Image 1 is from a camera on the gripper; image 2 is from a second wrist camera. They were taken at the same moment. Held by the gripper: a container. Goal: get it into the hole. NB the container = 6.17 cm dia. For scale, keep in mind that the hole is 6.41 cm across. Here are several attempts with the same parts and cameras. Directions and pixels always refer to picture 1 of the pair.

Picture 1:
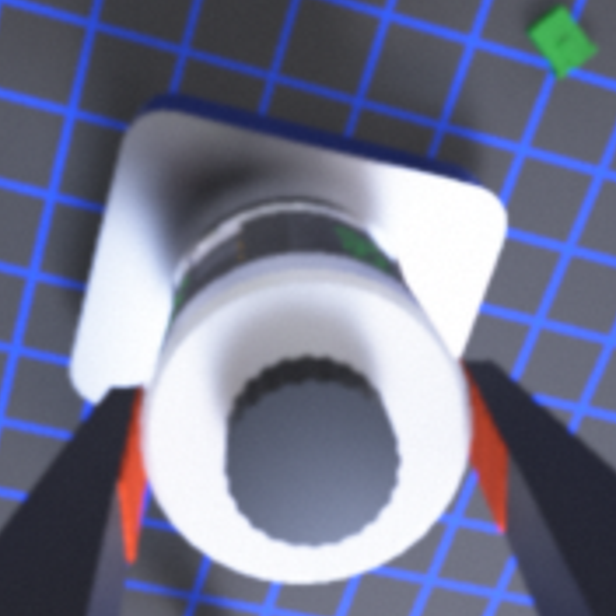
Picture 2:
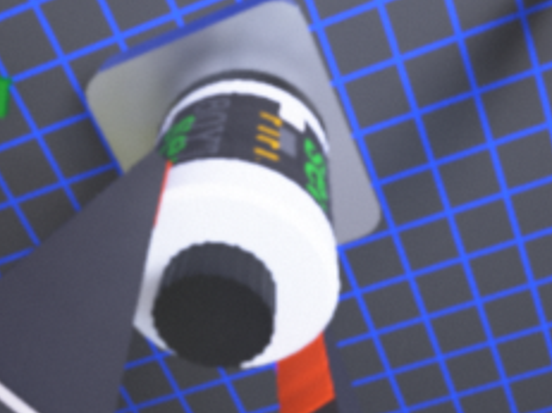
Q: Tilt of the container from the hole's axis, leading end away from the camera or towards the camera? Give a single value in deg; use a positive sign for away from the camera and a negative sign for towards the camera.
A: 8
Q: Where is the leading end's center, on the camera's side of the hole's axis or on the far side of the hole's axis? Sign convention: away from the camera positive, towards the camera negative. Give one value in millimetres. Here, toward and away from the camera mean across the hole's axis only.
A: 0.1
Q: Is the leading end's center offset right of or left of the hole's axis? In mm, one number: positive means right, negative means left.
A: -0.2

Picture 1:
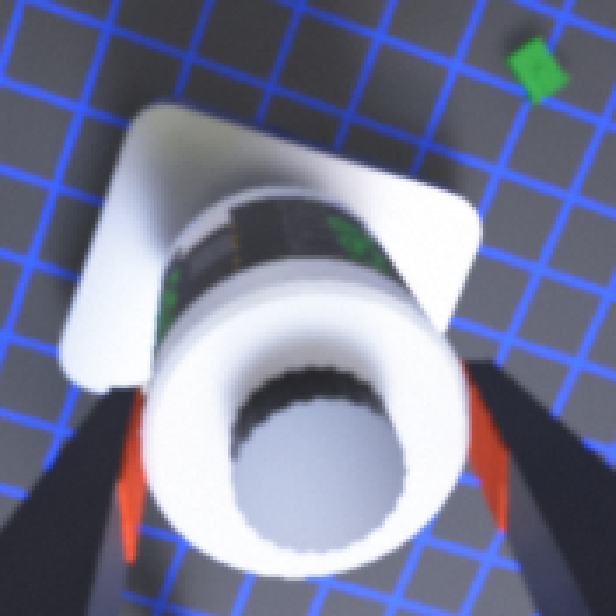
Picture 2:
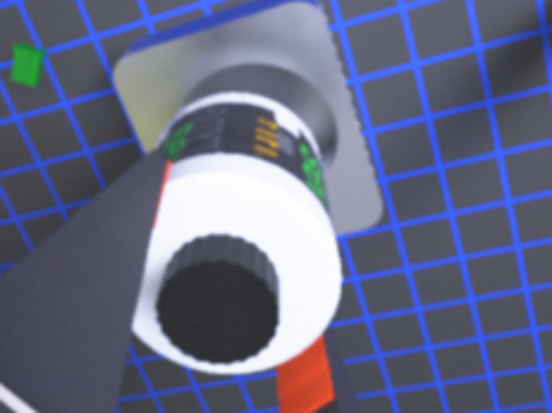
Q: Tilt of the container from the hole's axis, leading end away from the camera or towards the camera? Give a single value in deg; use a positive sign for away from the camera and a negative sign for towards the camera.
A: -4
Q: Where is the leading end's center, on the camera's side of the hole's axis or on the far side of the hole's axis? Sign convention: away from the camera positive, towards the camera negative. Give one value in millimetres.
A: -7.5
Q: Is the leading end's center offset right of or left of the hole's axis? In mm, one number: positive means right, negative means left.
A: 1.1

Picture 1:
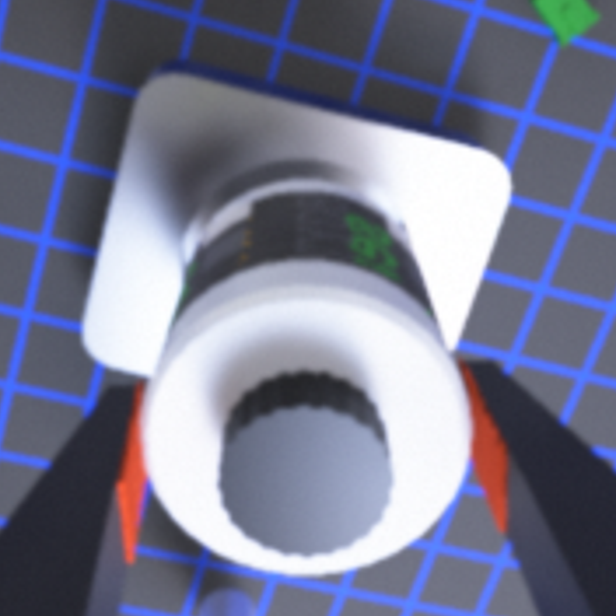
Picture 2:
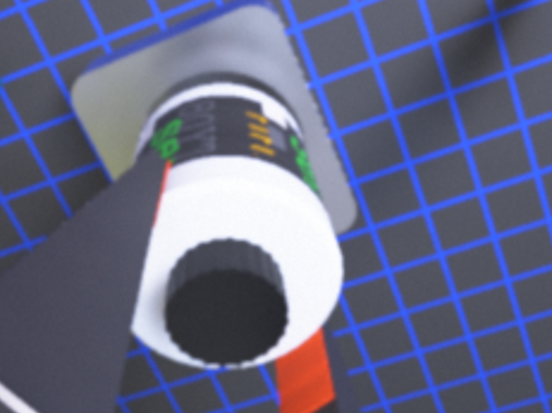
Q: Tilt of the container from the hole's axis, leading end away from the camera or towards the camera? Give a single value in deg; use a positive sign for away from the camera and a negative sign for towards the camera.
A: 1
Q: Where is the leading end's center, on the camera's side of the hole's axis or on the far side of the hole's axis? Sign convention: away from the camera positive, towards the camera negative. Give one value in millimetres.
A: 0.7
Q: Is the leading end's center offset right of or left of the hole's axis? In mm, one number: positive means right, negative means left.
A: 0.7

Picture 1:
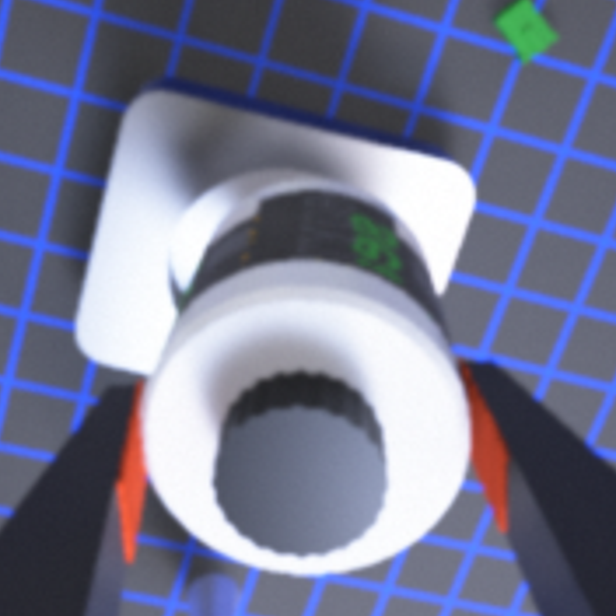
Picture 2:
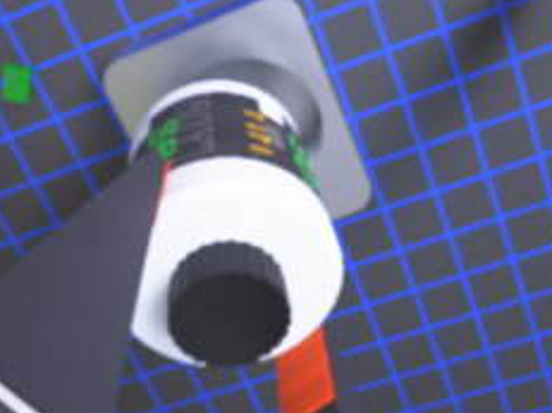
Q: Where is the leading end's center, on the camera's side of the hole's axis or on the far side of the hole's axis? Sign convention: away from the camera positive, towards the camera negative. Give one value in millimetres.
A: -5.9
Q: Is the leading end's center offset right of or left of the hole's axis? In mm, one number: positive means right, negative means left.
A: 9.3
